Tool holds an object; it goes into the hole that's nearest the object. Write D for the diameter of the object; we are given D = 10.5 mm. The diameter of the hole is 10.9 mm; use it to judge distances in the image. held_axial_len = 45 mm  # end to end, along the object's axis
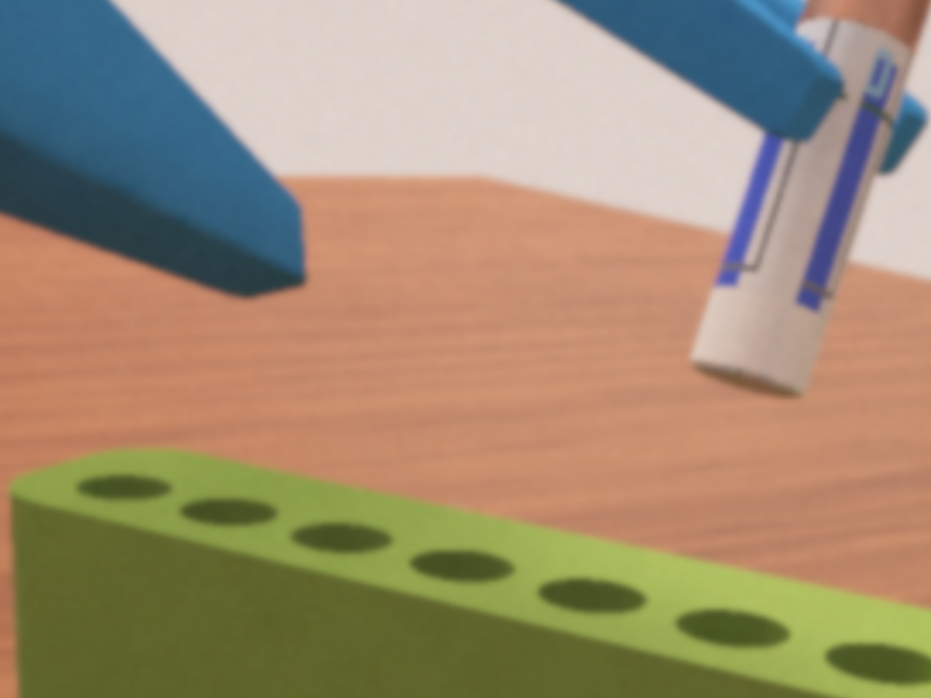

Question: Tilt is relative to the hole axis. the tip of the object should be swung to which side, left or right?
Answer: right
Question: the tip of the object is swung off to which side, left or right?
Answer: left
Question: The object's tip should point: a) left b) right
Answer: b
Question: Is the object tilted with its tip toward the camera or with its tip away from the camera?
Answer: It's tilted 19° with its tip toward the camera.
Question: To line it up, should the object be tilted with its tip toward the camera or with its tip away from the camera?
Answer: Tilt it 19° with its tip away from the camera.
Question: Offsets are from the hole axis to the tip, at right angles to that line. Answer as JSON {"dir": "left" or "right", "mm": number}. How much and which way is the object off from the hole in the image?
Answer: {"dir": "left", "mm": 1.6}
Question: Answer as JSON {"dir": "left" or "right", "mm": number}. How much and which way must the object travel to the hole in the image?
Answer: {"dir": "right", "mm": 1.6}
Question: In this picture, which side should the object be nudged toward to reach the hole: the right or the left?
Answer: It should be nudged toward the right.
